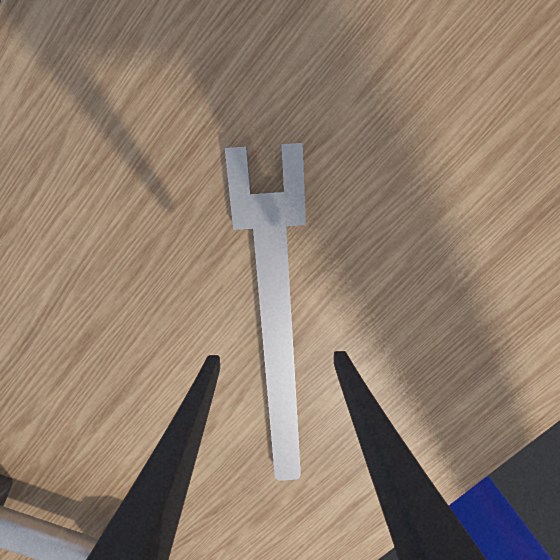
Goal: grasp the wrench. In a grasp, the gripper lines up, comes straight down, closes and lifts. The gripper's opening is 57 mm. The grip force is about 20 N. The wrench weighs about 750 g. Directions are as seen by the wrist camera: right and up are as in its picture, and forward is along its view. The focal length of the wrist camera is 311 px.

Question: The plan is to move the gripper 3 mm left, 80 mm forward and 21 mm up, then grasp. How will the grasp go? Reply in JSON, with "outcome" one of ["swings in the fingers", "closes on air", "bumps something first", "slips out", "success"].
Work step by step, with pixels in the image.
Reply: Open fingertips: (236, 305) and (311, 303)
Their height above the table: 7 mm
Way in: clear.
The fingers overlap it by 6 mm from their tips.
Width at the pads: 22 mm
Once gripped, the pads press on it head-on.
Weight: about 750 g
Center of mass: (276, 319), 13 mm horizontally from the middle of where it's gripped
The pads can hold that.
Answer: {"outcome": "success"}

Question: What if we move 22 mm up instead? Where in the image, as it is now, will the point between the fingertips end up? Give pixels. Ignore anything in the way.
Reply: (277, 315)

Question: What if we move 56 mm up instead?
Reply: (277, 248)
